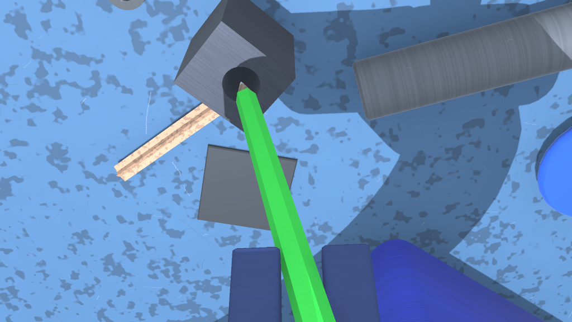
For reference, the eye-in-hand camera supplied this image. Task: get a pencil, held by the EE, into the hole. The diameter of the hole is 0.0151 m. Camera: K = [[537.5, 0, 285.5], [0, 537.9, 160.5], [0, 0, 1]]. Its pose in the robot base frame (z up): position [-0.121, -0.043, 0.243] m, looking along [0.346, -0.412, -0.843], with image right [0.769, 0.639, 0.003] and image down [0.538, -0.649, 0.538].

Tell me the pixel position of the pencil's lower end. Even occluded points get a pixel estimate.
(241,82)
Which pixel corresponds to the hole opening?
(241,84)
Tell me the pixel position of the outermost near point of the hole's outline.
(244,67)
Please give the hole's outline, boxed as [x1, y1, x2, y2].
[222, 66, 260, 102]
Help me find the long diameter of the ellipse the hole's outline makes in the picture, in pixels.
39
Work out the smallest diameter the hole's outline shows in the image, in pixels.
35
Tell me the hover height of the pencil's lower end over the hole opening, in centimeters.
0.99
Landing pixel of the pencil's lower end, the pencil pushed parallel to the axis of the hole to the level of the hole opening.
(242,72)
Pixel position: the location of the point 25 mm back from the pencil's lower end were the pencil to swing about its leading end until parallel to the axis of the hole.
(236,114)
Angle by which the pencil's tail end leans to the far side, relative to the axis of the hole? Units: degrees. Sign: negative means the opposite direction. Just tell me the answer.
-2.8
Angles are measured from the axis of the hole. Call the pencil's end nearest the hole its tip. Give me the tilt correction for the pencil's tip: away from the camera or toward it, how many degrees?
Toward the camera, 2.8°
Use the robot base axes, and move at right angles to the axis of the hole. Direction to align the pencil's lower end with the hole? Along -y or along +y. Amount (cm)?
0.46 cm -y
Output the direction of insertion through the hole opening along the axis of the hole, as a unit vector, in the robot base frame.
[0.00, 0.00, -1.00]
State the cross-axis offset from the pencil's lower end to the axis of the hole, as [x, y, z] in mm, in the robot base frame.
[2.7, -4.6, 0.0]
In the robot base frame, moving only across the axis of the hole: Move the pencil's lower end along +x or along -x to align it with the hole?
+x
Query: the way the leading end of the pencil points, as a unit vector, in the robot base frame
[-0.14, -0.13, -0.98]
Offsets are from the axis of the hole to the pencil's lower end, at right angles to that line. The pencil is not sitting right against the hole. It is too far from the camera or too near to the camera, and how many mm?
Too near to the camera, by 5.3 mm.
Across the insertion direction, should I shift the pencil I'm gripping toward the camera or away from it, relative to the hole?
I should shift it away from the camera.
